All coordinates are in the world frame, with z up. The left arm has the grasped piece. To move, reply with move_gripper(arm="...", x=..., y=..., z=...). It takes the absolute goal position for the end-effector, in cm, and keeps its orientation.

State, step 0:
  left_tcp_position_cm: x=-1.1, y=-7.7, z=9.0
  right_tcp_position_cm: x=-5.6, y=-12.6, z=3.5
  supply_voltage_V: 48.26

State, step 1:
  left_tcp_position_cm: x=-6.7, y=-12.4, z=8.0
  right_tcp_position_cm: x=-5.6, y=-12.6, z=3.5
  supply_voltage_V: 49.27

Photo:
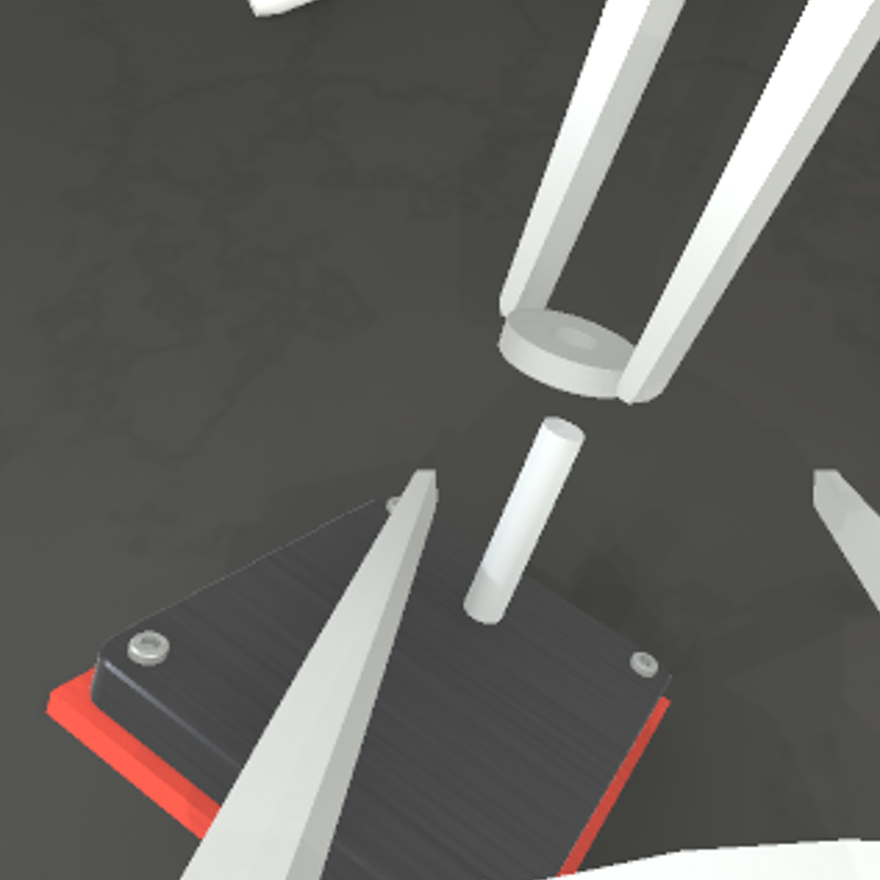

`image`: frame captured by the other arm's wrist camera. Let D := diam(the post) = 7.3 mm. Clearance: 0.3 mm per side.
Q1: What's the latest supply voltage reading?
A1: 49.27 V

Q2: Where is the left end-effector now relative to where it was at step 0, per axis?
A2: x=-5.6, y=-4.7, z=-1.0
